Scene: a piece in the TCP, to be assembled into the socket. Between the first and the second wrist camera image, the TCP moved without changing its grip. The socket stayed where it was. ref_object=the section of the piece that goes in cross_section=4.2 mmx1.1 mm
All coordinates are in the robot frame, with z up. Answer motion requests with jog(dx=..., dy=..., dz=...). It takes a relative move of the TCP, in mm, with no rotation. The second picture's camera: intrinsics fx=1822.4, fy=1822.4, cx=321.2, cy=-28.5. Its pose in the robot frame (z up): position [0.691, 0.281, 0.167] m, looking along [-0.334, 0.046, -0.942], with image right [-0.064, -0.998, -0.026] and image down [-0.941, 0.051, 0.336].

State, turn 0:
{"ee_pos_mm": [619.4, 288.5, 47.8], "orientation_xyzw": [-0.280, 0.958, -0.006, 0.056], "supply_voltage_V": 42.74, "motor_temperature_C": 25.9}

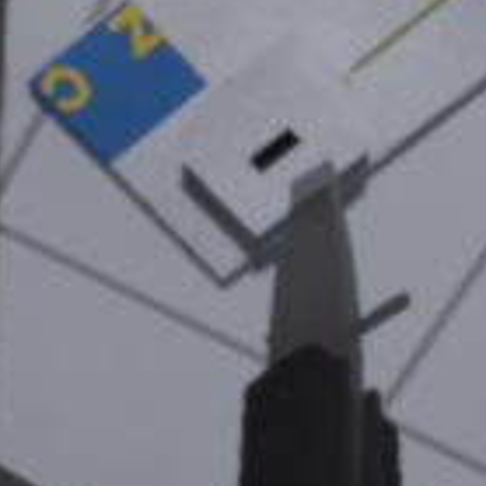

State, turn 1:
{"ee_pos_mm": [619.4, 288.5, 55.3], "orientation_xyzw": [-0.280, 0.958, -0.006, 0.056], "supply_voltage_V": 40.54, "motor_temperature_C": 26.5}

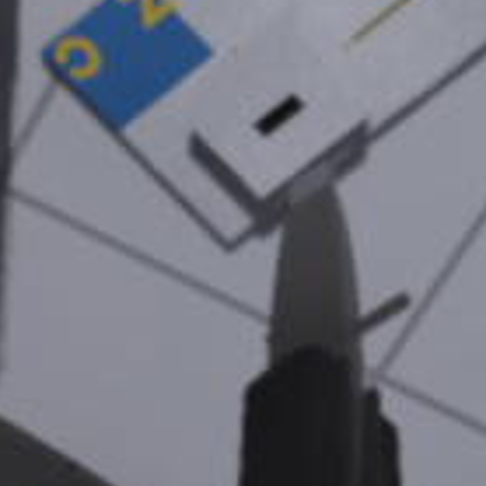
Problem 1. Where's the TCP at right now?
[619.4, 288.5, 55.3]
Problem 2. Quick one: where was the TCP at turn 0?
[619.4, 288.5, 47.8]
